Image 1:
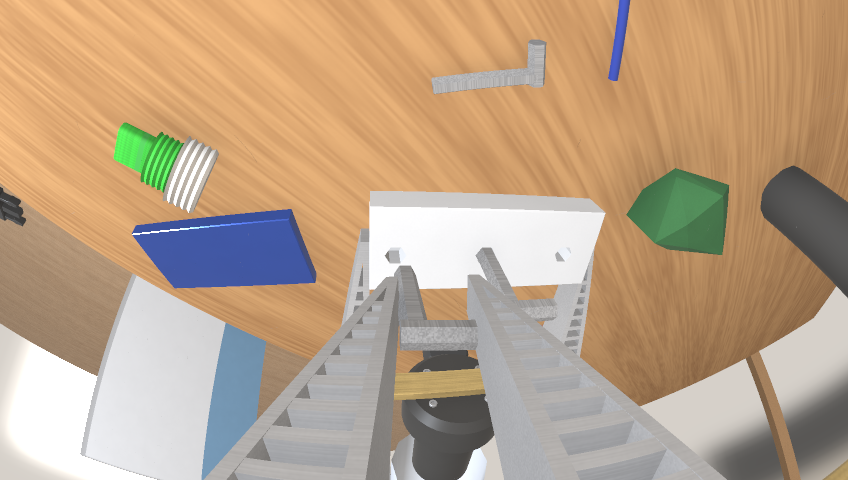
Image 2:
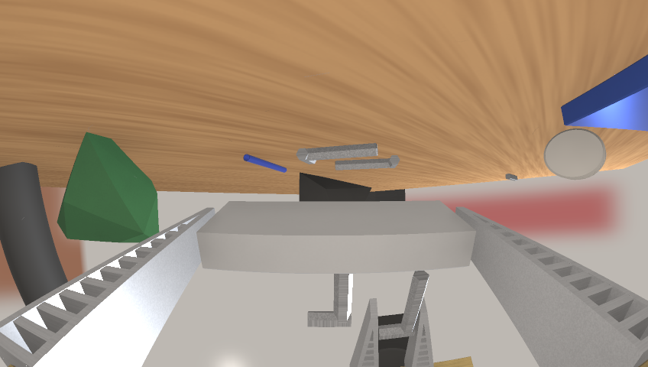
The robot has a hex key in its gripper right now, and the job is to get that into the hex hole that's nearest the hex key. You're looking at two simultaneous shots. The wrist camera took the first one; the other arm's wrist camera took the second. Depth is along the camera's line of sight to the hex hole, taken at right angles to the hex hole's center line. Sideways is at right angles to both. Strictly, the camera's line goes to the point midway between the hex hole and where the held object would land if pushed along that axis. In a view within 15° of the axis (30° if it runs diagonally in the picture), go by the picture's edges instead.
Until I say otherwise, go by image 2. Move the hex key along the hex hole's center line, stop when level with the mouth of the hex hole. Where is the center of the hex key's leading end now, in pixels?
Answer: (425, 249)
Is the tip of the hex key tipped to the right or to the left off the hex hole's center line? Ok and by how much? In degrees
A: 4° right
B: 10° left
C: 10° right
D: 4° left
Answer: A
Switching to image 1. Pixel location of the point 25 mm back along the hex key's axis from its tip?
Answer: (409, 301)
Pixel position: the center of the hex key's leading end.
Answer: (404, 273)
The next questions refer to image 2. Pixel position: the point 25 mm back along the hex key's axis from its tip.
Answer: (412, 307)
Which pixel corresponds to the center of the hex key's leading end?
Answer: (421, 275)
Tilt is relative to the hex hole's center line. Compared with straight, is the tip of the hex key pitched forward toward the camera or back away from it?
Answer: The tip is pitched forward toward the camera.
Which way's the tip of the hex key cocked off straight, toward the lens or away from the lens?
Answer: Toward
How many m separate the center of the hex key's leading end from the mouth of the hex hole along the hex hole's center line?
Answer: 0.0136 m
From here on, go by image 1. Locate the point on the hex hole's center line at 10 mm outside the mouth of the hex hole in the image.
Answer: (397, 269)
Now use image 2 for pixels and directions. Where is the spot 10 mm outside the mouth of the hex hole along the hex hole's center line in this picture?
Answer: (427, 268)
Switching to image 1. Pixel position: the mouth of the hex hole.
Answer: (395, 255)
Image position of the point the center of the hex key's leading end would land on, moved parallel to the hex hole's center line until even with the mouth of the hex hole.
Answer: (401, 254)
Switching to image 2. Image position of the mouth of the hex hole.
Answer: (430, 249)
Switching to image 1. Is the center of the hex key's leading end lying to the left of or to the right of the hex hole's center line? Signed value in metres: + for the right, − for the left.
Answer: 0.0026
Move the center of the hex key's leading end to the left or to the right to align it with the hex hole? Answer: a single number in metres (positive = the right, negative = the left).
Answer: -0.0026
